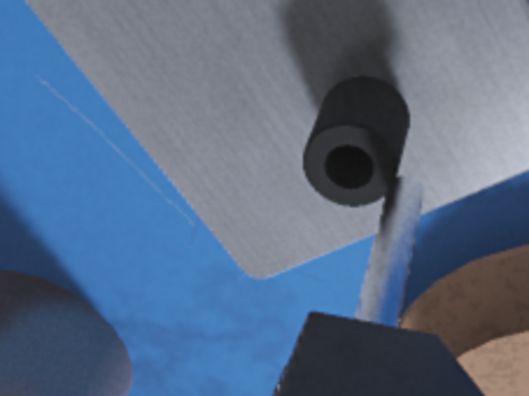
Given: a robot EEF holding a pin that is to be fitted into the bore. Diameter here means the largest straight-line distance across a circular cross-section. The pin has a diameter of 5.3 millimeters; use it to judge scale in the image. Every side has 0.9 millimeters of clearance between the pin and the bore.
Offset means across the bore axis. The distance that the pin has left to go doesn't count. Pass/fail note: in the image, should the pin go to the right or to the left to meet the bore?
To the left

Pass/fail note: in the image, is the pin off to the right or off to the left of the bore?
Off to the right

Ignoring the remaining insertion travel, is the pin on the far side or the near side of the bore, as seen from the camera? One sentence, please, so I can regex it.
It is on the far side.
